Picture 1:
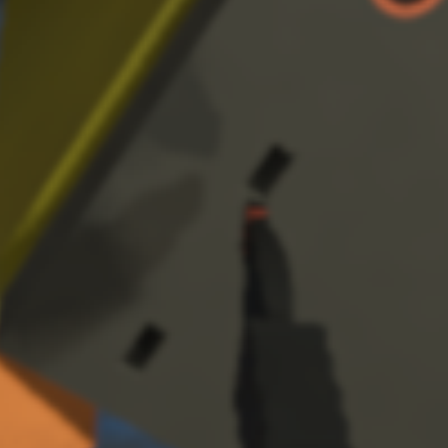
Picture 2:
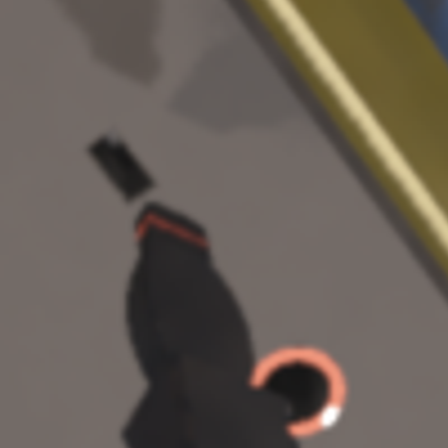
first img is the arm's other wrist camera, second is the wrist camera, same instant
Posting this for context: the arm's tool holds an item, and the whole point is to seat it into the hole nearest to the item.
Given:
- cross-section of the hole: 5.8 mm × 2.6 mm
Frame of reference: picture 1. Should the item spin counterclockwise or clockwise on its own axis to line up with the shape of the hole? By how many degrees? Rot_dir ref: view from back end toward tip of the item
clockwise, 27°

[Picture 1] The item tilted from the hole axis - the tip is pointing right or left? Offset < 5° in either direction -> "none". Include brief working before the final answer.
Tip at (250, 216)
30 mm back along its center line: (275, 347)
If it were straight, that would be at (271, 349)
The difference has a component of 4.2 px right
At about 11.21 px/mm, that's 4.2 / 11.21 = 0.4 mm
Its back end leans asin(0.4 / 30) = 1° that way, so its tip points left
Final answer: none

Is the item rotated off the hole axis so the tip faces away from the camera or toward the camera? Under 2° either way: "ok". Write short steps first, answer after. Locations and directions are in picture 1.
Tip at (250, 216)
30 mm back along its center line: (275, 347)
If it were straight, that would be at (271, 349)
The difference has a component of 1.5 px toward the camera
At about 9.93 px/mm, that's 1.5 / 9.93 = 0.2 mm
Its back end leans asin(0.2 / 30) = 0° that way
Final answer: ok

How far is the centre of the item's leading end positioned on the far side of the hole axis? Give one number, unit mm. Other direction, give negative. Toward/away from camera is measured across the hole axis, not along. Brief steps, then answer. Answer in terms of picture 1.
Picture 1: tip at (250, 216), hole at (269, 171)
Picture 2: tip at (168, 215), hole at (121, 166)
Let g be the gap along the axis, d the offset away from picture 1's camera, and s the offset to the right in picture 1
s ≈ -2.7 mm
In picture 1 it looks 4.0 mm out along the axis: 0.38 g + 0.92 d + 0.01 s = 4.0
In picture 2 it looks 4.1 mm out along the axis: 0.37 g - 0.31 d + 0.88 s = 4.1
Solving: g = 15.7 mm, d = -2.1 mm
Final answer: -2.1
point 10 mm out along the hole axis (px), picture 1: (276, 208)
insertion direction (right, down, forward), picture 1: [0.00, -0.51, 0.86]
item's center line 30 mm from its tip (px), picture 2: (200, 392)
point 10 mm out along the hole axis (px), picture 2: (128, 214)
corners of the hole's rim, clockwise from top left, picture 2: (86, 148), (113, 130), (155, 184), (129, 202)
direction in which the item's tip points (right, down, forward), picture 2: [-0.01, -0.51, 0.86]
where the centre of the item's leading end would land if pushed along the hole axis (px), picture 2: (154, 139)
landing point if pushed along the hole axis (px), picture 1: (241, 157)

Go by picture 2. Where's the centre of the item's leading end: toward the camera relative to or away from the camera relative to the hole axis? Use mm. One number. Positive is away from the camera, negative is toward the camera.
-1.8

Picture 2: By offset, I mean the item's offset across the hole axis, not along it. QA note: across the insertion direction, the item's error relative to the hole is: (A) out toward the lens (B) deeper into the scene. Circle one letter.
A

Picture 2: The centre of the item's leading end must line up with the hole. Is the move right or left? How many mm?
left, 3.0 mm
